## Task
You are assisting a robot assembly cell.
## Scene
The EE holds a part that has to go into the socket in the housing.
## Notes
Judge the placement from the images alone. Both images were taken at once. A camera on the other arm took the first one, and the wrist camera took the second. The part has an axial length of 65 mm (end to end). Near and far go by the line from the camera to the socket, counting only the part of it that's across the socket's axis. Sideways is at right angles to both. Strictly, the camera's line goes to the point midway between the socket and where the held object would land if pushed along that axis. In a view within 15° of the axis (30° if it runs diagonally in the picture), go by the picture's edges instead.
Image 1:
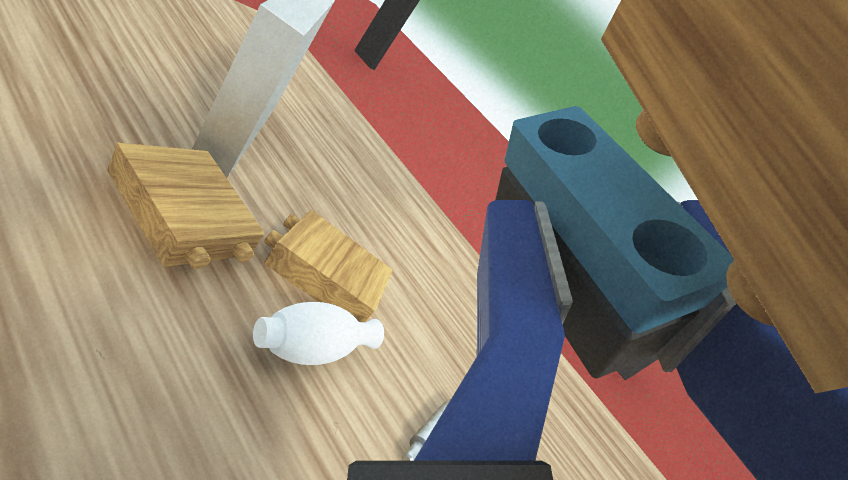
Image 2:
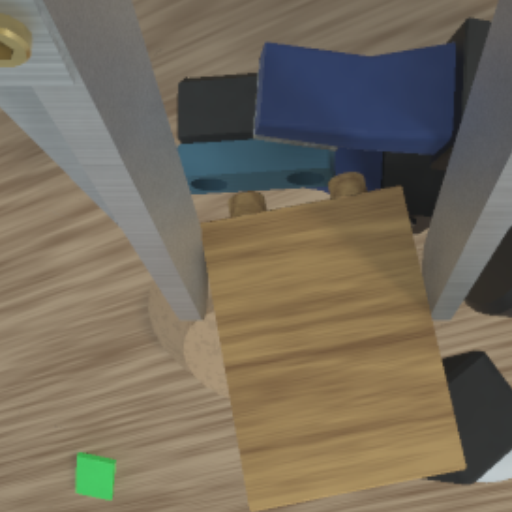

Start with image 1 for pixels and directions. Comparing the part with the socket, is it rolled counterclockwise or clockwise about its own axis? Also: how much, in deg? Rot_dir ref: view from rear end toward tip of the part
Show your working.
Across its tip, its midline runs from (650, 113) to (780, 326)
Matched to the socket, that would run from (636, 115) to (796, 321)
So it's rolled about 8° clockwise
=> 8 deg clockwise

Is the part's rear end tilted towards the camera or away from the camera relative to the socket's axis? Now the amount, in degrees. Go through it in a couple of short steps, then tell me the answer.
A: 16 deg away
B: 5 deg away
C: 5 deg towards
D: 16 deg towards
Tip at (707, 206)
10 mm back along its center line: (776, 149)
If it were straight, that would be at (762, 136)
The difference has a component of 5.0 px towards the camera
At about 5.54 px/mm, that's 5.0 / 5.54 = 0.9 mm
Its rear end leans asin(0.9 / 10) = 5° that way, so its tip points away from the camera
=> C

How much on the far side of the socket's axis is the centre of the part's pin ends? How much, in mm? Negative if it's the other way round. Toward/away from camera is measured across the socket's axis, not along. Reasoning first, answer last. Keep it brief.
Image 1: tip at (707, 206), socket at (612, 185)
Image 2: tip at (295, 187), socket at (257, 181)
Let g be the gap along the axis, d the offset away from image 1's camera, and s the offset to the right in image 1
s ≈ 10.5 mm
In image 1 it looks 1.7 mm out along the axis: 0.78 g + 0.62 d - 0.07 s = 1.7
In image 2 it looks 1.2 mm out along the axis: 0.94 g - 0.25 d - 0.23 s = 1.2
Solving: g = 3.7 mm, d = -0.7 mm
=> -0.7

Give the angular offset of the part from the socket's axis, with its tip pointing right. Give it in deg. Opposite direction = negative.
-9

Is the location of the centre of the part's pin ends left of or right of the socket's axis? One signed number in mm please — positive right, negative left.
10.5

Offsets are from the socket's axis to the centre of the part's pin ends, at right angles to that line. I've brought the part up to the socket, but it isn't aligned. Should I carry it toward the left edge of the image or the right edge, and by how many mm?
The left edge, 10.5 mm

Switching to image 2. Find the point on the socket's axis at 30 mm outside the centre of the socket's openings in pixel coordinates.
(257, 313)

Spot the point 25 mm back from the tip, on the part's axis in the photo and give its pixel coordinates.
(318, 298)

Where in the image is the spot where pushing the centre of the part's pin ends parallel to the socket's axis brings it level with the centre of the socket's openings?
(295, 171)

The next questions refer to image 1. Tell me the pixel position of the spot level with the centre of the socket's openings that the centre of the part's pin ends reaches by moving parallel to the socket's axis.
(691, 226)
